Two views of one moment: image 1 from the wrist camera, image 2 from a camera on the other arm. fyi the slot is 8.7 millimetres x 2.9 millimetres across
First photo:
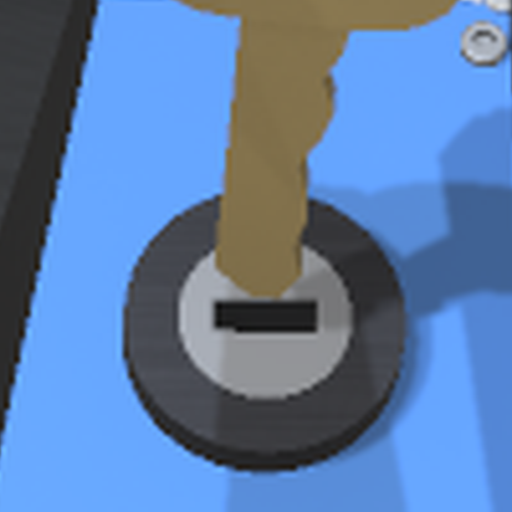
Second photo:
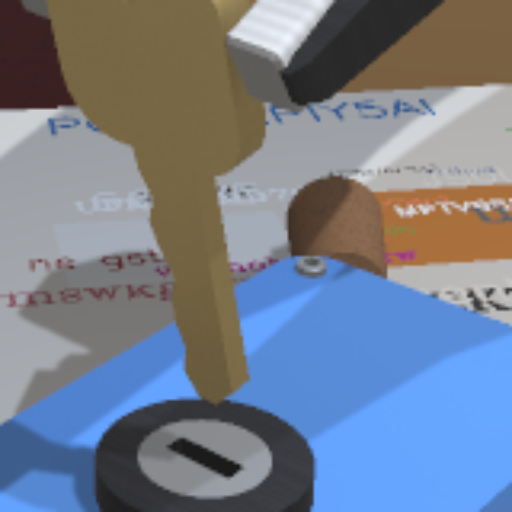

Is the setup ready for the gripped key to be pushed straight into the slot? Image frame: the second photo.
No. Swing the gripped key's rear end 9.7 degrees right and 9.3 degrees farther from the camera, pivoting on its tip. Roll it 4.9 degrees counterclockwise, as seen from its rear end. Move the gripped key 1 mm left and 1 mm closer to the camera. Then guide it straight in.
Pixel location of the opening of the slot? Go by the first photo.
(265, 315)
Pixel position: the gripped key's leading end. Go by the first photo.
(265, 283)
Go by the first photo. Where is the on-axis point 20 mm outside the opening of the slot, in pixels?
(276, 201)
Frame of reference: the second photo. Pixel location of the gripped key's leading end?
(215, 393)
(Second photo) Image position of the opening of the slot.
(204, 457)
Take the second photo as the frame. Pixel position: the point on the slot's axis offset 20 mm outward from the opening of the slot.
(210, 294)
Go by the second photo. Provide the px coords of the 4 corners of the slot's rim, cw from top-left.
(165, 447), (182, 436), (245, 467), (228, 479)
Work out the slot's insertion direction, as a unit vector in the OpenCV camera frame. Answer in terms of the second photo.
[0.00, 0.92, 0.39]
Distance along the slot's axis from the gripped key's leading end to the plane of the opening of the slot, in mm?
8 mm
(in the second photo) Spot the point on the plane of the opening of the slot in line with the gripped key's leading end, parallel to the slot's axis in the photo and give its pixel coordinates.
(212, 455)
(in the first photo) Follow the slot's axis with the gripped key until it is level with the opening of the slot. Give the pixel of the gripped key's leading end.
(260, 326)
